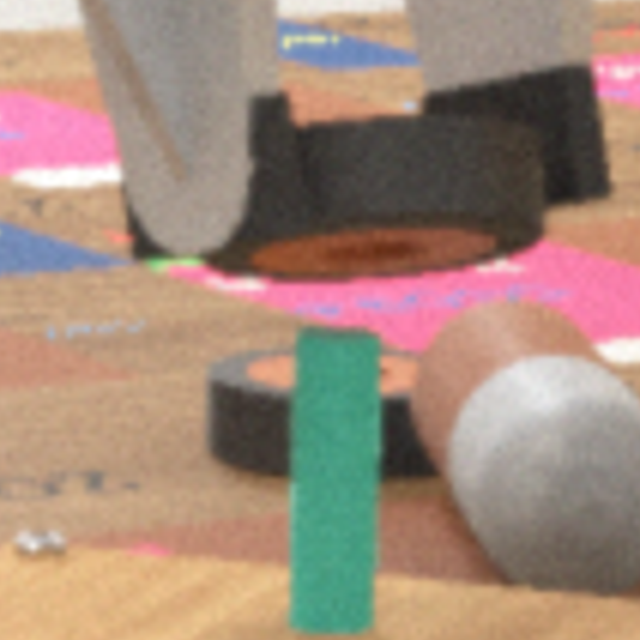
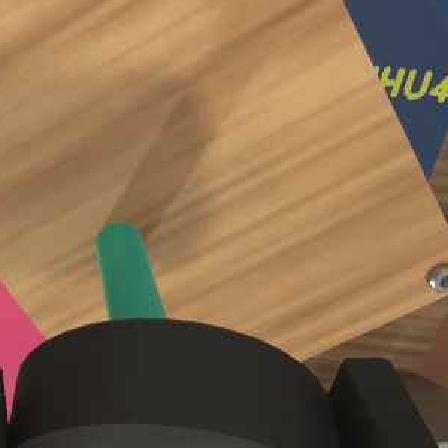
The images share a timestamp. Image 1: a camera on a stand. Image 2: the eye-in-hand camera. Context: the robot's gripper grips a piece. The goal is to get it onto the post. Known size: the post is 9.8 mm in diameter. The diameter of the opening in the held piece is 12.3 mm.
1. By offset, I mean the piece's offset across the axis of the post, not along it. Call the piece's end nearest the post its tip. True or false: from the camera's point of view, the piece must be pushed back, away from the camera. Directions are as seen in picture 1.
True

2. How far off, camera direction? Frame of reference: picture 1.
4 mm too close to the camera.

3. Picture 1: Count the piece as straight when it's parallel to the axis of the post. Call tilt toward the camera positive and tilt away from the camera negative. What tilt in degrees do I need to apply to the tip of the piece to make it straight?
-20°

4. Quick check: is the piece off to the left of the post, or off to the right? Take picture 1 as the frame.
It's off to the right.

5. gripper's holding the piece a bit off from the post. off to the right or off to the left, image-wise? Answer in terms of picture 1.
to the right

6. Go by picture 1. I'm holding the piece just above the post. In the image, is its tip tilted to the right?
Yes
